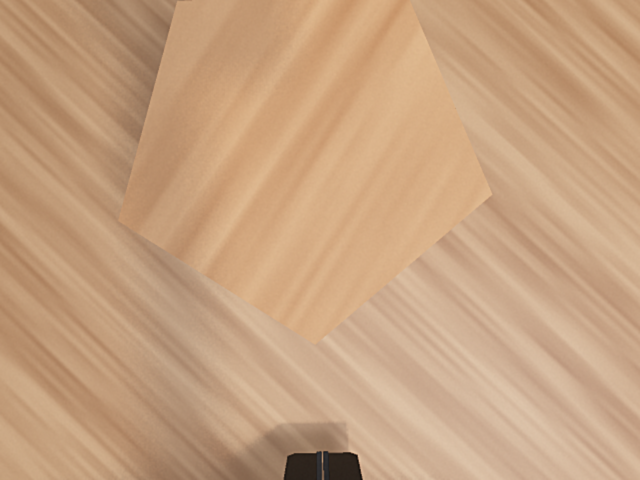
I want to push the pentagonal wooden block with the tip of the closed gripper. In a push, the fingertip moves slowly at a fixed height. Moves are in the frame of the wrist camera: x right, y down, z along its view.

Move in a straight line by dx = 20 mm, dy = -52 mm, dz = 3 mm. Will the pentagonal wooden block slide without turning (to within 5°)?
No
